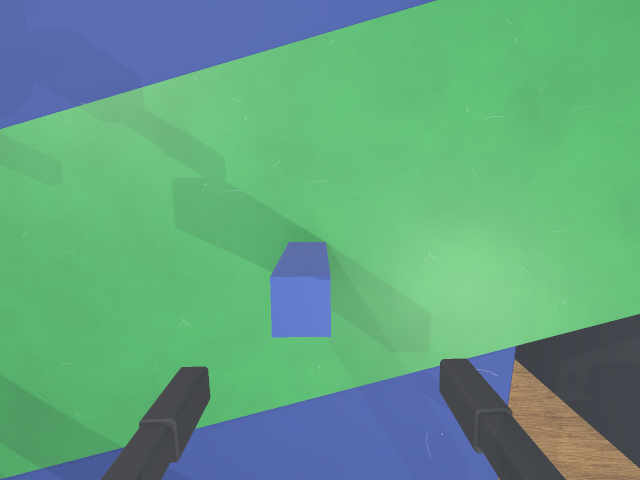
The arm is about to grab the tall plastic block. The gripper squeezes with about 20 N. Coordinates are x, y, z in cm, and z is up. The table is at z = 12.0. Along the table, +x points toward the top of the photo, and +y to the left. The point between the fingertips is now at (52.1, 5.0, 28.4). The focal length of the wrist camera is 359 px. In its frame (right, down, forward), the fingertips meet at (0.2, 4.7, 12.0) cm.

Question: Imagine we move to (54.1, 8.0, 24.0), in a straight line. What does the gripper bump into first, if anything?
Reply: Nothing
